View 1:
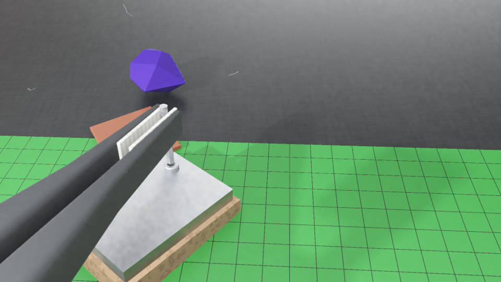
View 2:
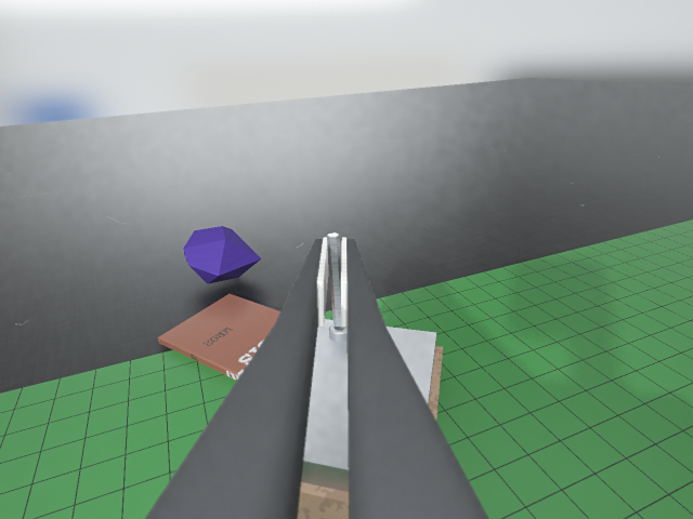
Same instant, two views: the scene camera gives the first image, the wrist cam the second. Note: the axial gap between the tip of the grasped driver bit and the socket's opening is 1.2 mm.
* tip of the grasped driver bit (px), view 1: [170, 162]
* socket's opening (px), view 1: [171, 163]
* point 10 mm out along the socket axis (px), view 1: [169, 147]
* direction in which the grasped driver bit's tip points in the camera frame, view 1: [0.00, 0.81, 0.58]
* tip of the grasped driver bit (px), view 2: [339, 324]
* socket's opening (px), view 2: [339, 327]
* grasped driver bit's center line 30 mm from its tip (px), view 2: [333, 241]
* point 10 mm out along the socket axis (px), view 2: [339, 301]
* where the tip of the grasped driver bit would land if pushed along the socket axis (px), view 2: [339, 327]
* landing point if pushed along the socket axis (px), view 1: [170, 163]

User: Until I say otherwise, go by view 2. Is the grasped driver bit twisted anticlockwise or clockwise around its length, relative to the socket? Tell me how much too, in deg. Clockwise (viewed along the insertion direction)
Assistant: Unclear from this view: somewhere between 4 degrees anticlockwise and 40 degrees anticlockwise. I'd look again from closer, or from another side.

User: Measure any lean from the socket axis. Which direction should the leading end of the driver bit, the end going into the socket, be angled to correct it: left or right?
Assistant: left

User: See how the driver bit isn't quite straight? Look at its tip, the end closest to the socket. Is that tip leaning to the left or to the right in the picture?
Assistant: Right
